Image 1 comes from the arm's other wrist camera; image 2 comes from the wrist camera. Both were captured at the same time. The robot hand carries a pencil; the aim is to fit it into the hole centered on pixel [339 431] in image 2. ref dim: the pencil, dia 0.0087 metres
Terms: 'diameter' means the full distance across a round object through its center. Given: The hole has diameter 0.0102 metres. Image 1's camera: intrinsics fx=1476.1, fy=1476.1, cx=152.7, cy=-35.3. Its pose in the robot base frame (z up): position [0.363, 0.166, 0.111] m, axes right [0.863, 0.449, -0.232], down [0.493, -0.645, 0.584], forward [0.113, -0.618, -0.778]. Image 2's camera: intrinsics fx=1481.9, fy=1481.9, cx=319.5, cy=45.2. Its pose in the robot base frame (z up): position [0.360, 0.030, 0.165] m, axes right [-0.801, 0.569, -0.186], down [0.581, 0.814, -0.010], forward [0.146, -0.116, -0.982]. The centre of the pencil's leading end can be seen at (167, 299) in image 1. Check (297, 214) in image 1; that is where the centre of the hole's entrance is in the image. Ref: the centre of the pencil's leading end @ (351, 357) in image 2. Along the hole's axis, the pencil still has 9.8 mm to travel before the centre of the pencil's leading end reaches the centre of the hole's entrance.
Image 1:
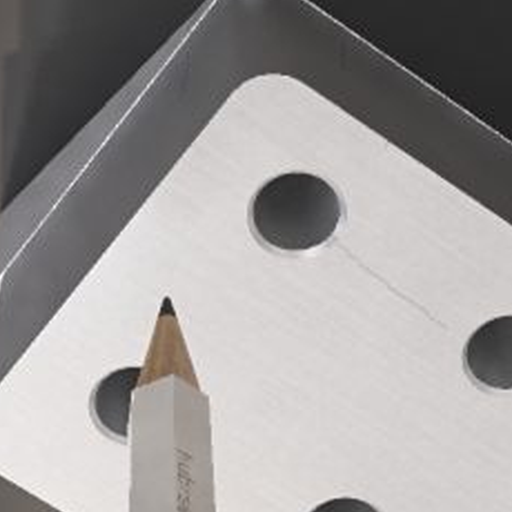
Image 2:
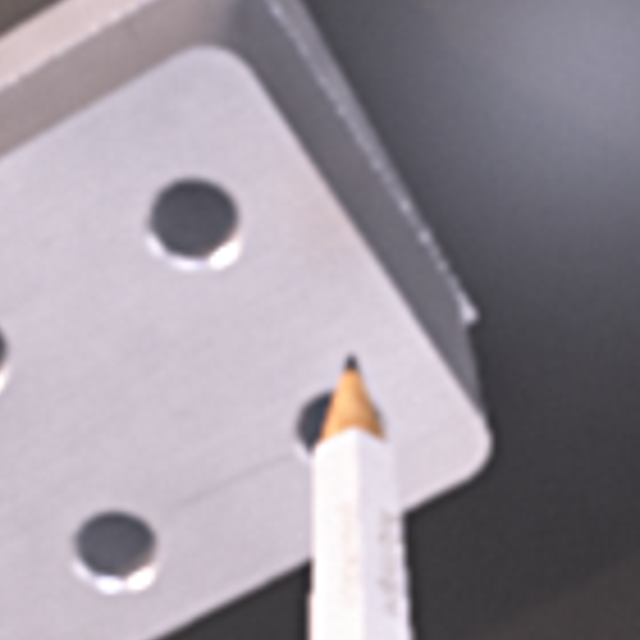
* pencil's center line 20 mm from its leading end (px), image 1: (168, 410)
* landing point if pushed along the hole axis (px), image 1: (167, 255)
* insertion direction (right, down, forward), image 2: [-0.01, -0.32, 0.95]
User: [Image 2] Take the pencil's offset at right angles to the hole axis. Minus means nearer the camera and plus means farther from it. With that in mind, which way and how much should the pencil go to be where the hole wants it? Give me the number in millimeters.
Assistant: +16 mm
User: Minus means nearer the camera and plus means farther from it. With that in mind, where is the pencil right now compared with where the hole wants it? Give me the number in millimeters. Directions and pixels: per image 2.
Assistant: -16 mm
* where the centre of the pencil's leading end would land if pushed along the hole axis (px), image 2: (348, 313)
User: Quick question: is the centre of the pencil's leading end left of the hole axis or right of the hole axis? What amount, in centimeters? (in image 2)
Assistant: 0.2 cm right
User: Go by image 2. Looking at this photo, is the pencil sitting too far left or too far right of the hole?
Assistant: It's sitting too far right.
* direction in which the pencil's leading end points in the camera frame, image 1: [0.00, -0.33, 0.95]
